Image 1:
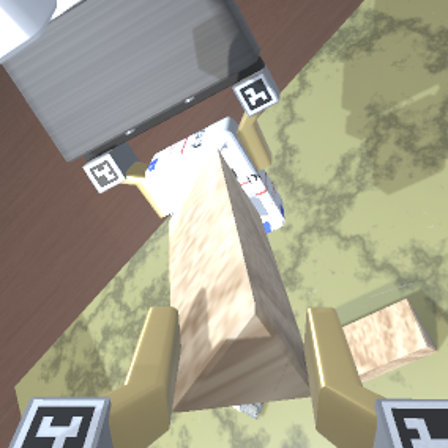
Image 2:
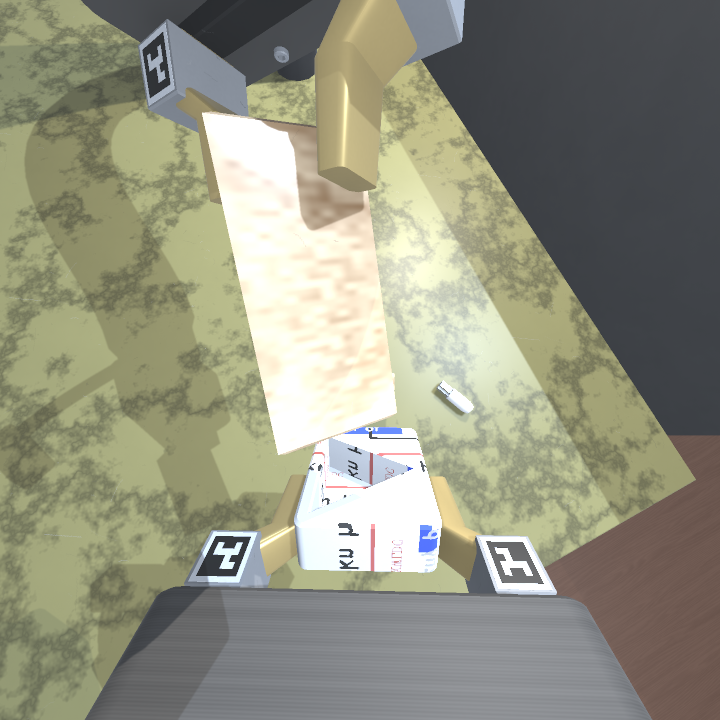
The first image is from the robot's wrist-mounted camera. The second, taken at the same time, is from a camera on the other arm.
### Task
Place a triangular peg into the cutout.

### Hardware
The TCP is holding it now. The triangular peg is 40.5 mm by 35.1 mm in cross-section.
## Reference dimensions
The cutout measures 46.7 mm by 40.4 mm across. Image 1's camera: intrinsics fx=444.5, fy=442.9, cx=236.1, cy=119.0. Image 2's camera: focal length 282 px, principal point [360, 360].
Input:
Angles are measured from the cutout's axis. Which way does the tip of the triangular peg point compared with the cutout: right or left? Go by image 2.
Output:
Right

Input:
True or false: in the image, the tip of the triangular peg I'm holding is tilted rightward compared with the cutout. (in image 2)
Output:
True

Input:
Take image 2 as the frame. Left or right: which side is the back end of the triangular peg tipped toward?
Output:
Left

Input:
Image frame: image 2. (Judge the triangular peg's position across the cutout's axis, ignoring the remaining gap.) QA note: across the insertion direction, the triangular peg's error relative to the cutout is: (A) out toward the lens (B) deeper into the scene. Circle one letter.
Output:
A

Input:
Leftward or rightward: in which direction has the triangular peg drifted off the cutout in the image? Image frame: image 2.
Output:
Leftward

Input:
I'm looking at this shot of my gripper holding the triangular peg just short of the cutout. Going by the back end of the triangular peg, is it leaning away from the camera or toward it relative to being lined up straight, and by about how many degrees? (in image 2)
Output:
Away from the camera, 8°

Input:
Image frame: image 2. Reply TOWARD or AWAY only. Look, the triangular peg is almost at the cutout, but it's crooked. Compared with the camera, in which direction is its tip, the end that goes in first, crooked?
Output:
TOWARD

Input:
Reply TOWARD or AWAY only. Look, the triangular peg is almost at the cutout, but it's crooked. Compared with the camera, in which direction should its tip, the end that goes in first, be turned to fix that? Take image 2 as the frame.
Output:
AWAY
